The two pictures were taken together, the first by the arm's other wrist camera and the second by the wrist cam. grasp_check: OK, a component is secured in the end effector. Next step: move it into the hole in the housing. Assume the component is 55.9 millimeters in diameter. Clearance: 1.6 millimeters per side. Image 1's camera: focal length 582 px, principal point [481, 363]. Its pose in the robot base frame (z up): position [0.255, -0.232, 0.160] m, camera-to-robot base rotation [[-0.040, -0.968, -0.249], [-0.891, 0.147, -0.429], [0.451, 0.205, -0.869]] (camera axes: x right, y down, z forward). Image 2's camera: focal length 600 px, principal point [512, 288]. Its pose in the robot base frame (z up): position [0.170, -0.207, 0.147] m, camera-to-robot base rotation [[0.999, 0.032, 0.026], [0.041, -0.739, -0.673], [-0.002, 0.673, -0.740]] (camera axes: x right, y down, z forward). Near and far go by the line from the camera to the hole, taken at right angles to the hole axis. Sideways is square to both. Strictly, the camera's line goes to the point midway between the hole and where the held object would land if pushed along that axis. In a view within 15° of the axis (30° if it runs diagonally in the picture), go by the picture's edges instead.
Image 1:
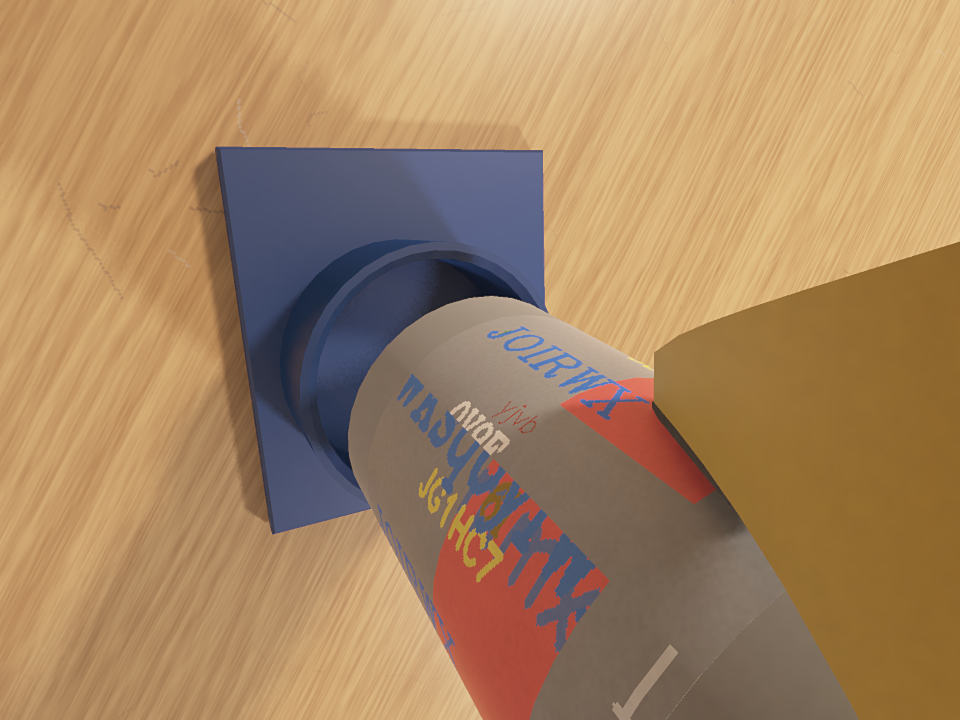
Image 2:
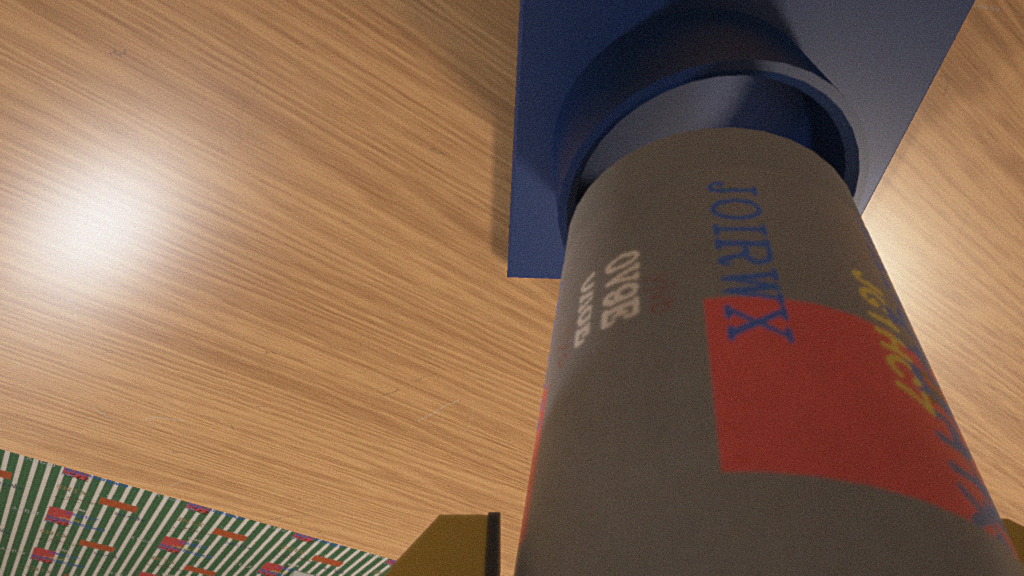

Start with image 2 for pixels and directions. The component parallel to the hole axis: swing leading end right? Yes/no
No
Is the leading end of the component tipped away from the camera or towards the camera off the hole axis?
Away
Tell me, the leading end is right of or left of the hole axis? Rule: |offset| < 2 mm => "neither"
Left
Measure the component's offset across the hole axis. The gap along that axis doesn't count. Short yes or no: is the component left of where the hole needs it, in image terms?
Yes
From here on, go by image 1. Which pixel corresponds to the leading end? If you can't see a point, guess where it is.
[470, 416]
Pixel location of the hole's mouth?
[443, 383]
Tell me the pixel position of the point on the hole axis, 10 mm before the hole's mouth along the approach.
[460, 393]
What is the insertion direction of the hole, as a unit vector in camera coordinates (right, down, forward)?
[-0.45, -0.20, 0.87]
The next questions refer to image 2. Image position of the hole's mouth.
[708, 208]
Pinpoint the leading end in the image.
[703, 248]
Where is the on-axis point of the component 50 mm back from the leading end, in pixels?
[728, 459]
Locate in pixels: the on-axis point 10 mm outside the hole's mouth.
[719, 235]
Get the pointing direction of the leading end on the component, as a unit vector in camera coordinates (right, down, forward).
[0.16, -0.66, 0.73]
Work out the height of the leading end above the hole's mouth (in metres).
0.0141 m
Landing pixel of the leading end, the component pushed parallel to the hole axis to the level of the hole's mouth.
[688, 209]
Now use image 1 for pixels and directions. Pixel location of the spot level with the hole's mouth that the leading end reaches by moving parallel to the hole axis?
[445, 399]
